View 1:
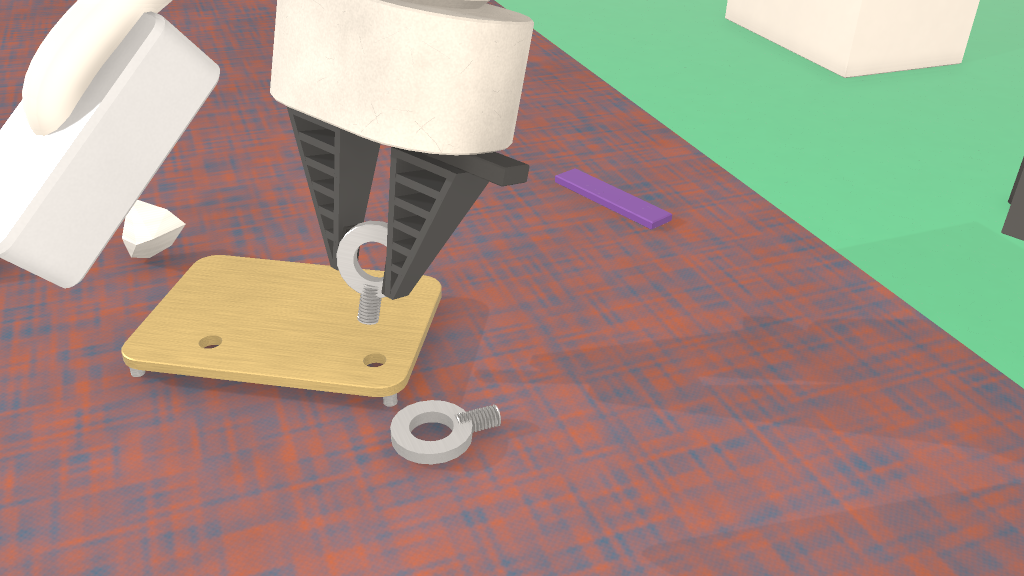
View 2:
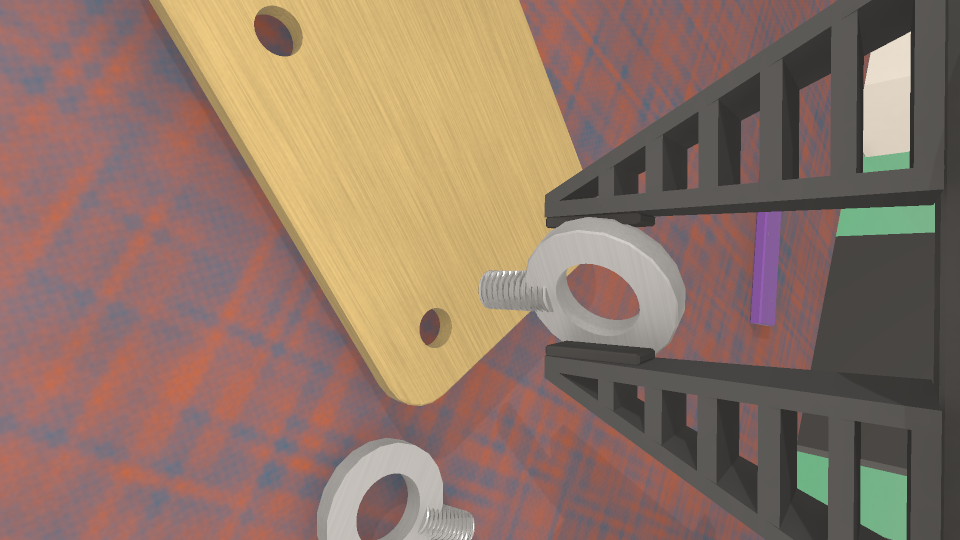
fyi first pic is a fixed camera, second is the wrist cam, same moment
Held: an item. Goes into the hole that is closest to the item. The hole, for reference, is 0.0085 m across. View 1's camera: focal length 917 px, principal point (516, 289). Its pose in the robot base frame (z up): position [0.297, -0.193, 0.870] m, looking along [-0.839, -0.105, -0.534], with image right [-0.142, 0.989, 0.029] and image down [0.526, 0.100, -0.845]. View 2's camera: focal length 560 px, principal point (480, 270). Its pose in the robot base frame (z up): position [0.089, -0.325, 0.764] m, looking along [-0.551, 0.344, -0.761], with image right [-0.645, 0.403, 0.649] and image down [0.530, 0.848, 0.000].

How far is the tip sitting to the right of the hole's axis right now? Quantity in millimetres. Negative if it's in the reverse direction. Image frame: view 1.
-1.5
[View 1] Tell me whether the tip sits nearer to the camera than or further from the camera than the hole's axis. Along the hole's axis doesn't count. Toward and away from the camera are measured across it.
further
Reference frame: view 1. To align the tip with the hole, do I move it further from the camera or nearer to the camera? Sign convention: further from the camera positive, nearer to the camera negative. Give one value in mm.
-9.6
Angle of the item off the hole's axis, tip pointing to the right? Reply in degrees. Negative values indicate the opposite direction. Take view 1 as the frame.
-10
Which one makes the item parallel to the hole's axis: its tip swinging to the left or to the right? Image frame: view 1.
right
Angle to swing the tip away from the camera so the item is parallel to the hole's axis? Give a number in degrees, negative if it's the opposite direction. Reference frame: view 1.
8
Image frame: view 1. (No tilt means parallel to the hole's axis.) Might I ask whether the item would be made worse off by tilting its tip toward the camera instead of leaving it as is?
Yes
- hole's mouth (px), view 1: (374, 360)
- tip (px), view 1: (367, 320)
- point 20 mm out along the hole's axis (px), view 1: (371, 314)
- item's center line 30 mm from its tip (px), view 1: (377, 244)
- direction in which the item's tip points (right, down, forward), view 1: [-0.18, 0.91, 0.37]
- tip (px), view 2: (489, 289)
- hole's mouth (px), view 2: (436, 328)
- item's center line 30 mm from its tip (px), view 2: (632, 294)
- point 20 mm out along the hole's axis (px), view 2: (500, 336)
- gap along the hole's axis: 11.3 mm
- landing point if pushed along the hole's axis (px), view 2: (454, 288)
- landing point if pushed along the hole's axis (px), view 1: (369, 345)
